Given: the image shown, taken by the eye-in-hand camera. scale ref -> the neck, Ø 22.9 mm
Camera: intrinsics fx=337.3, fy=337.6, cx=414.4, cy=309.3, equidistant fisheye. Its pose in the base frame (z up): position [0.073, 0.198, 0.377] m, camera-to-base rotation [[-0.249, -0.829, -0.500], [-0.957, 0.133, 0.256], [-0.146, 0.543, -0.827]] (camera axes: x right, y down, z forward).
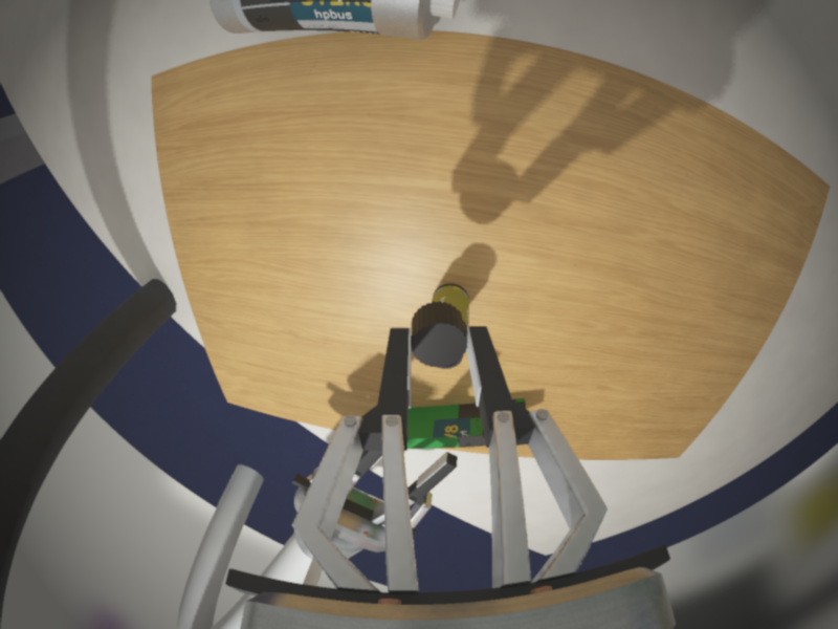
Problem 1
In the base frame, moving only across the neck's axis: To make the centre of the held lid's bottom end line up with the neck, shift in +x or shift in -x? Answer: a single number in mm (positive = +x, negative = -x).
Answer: -31.6
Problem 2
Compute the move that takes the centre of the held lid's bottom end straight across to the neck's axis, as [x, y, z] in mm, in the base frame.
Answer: [-31.6, 3.3, 0.0]
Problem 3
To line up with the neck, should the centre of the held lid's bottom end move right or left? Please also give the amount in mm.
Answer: right, 6.6 mm
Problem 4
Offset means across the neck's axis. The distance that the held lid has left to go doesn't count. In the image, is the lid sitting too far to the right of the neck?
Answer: No
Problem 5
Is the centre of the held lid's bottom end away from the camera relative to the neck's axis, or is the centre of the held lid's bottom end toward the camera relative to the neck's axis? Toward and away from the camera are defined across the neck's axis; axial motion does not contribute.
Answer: toward
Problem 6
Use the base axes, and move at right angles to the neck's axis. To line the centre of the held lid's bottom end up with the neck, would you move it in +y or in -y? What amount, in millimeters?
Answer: +y, 3.3 mm
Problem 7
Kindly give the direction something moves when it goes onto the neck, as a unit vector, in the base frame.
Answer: [0.00, 0.00, -1.00]
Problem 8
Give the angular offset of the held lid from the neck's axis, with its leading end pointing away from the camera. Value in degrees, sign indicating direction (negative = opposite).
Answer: 1
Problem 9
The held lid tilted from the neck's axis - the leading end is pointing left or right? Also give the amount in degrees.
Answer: left, 8°
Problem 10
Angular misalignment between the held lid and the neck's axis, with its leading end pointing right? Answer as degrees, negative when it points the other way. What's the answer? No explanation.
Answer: -8
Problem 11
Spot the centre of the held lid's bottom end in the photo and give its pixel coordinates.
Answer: [437, 323]
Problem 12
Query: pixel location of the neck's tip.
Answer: [444, 355]
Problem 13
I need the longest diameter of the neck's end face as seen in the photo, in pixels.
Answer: 35 px
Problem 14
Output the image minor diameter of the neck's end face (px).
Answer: 27 px
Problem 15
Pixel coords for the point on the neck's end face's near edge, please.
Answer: [446, 342]
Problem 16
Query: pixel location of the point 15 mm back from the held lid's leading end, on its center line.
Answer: [438, 340]
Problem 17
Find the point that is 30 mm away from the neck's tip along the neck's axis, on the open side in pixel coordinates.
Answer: [440, 391]
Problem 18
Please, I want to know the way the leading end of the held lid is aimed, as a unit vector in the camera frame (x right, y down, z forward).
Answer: [0.00, -0.54, 0.84]
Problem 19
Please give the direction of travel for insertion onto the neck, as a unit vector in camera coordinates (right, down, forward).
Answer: [0.15, -0.54, 0.83]
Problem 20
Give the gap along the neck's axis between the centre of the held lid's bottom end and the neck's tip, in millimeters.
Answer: 10.2 mm
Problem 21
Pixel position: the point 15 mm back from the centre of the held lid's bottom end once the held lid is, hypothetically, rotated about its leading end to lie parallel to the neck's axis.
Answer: [434, 340]
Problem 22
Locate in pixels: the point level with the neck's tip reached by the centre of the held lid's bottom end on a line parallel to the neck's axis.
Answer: [438, 313]
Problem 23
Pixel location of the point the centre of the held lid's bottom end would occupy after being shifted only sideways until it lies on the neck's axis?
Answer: [443, 367]
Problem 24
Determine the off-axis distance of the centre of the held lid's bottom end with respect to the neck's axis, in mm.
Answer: 31.7 mm
